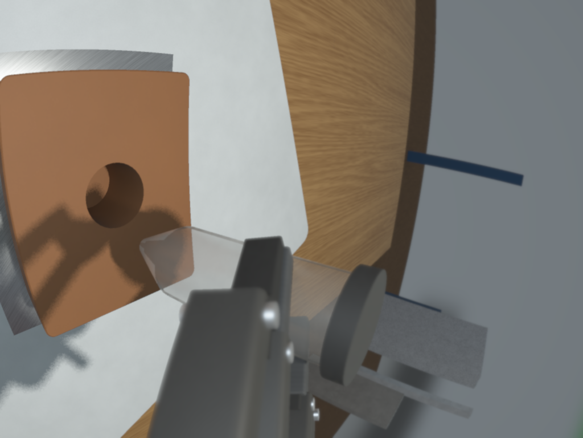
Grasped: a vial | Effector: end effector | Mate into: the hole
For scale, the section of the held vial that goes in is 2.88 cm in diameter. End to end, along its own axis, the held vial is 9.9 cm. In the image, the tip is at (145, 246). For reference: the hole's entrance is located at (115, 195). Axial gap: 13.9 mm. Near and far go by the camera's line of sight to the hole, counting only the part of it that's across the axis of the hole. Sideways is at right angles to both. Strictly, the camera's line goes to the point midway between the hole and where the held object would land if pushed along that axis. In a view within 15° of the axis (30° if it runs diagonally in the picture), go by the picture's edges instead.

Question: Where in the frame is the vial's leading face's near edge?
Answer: (140, 243)
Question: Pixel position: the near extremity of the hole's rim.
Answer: (90, 180)
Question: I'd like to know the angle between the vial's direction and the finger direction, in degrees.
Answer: 65°
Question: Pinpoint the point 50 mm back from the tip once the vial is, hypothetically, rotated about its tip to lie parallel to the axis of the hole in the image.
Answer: (221, 289)
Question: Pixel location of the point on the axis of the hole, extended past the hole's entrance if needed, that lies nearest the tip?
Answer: (129, 201)
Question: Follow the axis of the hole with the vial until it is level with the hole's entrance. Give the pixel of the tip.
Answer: (131, 237)
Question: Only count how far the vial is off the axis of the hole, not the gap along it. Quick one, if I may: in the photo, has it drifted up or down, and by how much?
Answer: Down, 13 mm
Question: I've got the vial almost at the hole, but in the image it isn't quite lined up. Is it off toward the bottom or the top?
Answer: bottom
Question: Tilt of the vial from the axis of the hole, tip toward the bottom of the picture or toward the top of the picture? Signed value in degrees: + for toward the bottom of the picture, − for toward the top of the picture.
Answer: 4
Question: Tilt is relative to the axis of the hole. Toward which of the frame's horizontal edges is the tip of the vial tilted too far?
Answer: Toward the bottom edge
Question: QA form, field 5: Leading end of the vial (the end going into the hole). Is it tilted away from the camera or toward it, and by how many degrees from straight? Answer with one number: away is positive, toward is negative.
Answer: -4°
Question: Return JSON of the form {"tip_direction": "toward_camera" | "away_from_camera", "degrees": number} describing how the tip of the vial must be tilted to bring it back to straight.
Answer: {"tip_direction": "away_from_camera", "degrees": 4}
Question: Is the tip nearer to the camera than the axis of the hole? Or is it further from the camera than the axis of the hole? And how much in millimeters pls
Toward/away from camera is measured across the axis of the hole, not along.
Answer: Further, 18 mm
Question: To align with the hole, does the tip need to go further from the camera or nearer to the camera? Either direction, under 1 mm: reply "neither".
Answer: Nearer
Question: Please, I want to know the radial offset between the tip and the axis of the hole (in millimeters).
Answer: 22 mm
